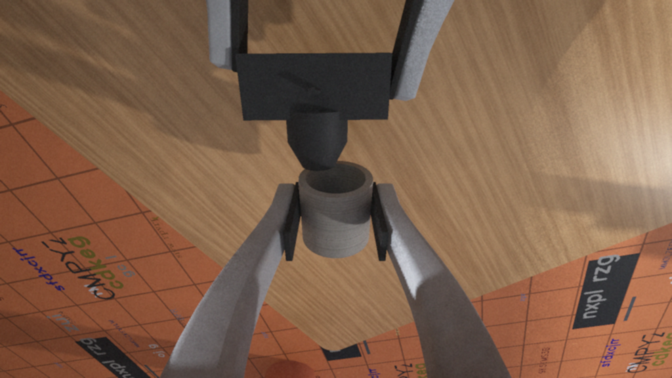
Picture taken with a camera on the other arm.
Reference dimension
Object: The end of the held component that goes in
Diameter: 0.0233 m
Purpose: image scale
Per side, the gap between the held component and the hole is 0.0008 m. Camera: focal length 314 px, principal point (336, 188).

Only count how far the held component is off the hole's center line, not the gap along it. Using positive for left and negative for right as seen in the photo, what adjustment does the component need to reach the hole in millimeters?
-7.0 mm
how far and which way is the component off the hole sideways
7.0 mm left
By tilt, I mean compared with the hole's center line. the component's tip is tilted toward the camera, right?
yes
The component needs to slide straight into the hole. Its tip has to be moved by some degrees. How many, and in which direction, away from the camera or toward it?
8 degrees, away from the camera.
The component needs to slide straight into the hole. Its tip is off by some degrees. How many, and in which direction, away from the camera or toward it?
8 degrees, toward the camera.
